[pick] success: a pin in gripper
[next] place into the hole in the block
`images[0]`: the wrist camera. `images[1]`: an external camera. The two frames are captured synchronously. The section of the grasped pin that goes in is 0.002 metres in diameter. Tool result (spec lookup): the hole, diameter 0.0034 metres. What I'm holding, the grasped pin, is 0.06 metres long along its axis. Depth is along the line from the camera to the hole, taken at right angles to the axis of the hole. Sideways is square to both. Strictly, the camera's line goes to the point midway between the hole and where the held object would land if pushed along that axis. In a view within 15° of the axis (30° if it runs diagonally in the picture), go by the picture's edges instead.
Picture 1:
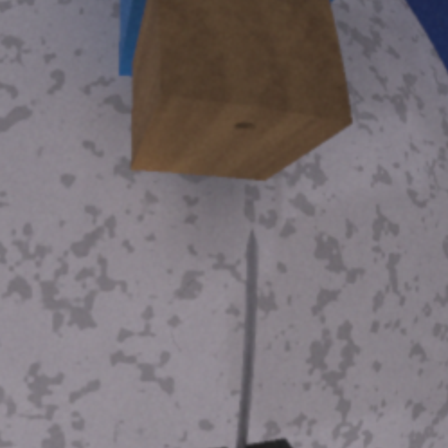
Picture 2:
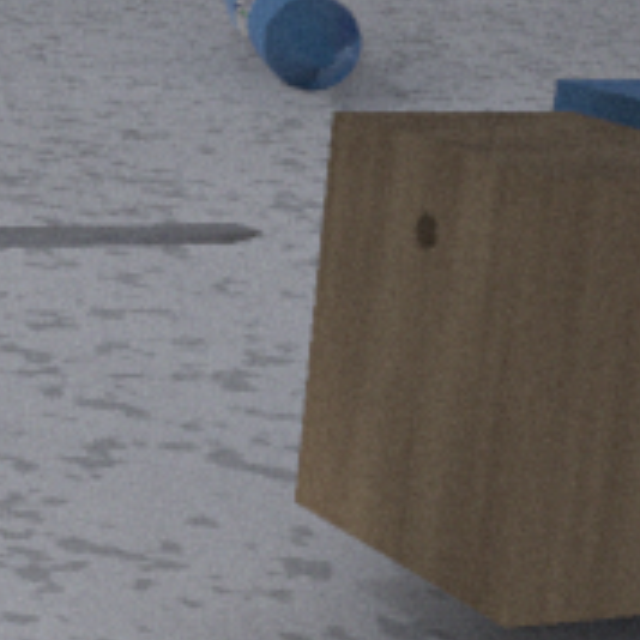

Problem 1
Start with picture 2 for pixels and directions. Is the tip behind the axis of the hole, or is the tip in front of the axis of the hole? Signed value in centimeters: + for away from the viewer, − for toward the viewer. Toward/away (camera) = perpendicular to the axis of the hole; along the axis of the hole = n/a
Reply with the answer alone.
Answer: -0.07
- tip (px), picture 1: [252, 228]
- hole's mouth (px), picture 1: [244, 126]
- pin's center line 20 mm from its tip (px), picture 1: [249, 349]
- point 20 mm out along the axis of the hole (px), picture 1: [248, 239]
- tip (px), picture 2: [261, 232]
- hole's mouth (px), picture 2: [423, 231]
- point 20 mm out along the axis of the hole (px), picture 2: [240, 235]
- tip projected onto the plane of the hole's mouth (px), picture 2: [428, 229]
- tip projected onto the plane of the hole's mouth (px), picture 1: [248, 126]
